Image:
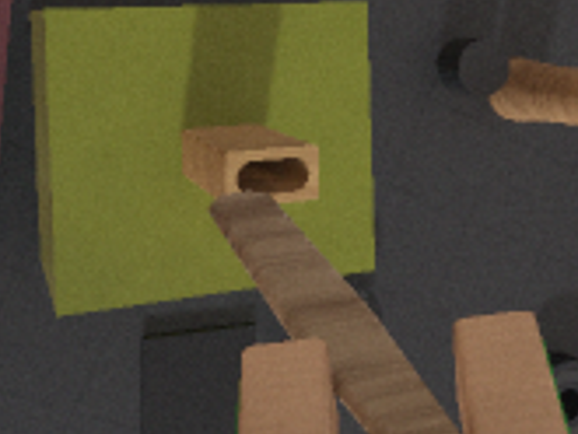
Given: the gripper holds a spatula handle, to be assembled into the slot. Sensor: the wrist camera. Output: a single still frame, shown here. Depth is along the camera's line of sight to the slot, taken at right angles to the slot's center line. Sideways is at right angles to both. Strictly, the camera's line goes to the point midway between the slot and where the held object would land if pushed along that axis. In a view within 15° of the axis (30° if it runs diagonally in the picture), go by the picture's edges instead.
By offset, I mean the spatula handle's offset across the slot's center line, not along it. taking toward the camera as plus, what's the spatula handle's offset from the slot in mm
+7.9 mm
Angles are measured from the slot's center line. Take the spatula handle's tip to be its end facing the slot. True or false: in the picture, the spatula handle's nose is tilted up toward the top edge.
True
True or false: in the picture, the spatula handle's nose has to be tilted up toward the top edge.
False
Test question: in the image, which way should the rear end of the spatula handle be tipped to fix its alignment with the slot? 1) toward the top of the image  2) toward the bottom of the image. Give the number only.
1
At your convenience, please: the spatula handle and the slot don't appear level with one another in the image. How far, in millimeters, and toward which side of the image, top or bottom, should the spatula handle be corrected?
Toward the top, 6.4 mm
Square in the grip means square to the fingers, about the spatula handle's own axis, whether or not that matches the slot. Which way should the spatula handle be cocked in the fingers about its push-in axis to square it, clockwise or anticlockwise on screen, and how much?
anticlockwise, 6°
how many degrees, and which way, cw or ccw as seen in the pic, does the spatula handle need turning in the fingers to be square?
6° ccw
